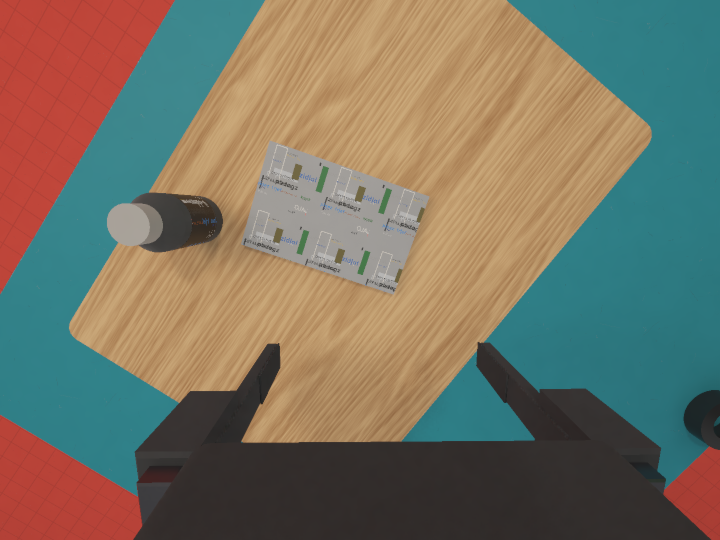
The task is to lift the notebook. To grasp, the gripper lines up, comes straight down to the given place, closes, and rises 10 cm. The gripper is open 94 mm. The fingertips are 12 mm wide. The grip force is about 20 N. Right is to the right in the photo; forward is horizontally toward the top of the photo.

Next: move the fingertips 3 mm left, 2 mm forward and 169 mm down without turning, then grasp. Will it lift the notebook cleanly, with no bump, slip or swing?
No
